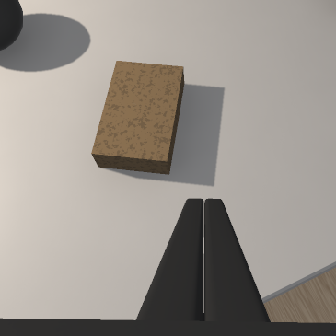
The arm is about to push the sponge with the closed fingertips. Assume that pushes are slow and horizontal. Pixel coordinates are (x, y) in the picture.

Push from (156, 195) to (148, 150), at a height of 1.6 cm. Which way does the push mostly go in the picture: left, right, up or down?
up

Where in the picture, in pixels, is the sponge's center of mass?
(142, 115)

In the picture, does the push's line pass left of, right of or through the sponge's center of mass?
Through it

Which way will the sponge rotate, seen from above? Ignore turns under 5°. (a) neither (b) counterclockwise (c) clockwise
a
